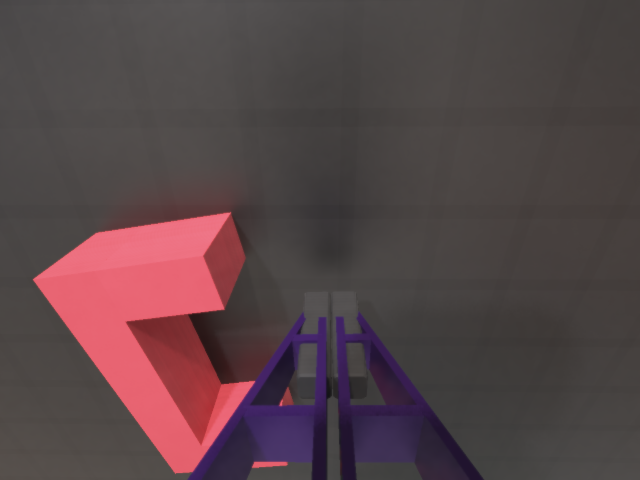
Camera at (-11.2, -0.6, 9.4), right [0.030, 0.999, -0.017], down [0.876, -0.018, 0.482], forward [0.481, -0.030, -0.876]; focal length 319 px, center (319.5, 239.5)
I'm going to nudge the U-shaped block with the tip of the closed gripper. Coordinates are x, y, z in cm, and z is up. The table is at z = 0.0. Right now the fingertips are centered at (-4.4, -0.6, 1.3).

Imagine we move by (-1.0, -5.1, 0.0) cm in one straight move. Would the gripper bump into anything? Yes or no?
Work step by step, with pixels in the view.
Path of the gripper's tip: (330, 301) to (170, 279)
Height above the table: 1.3 cm to 1.3 cm
After 2.1 cm, a finger hits the U-shaped block at (218, 309).
Answer: Yes
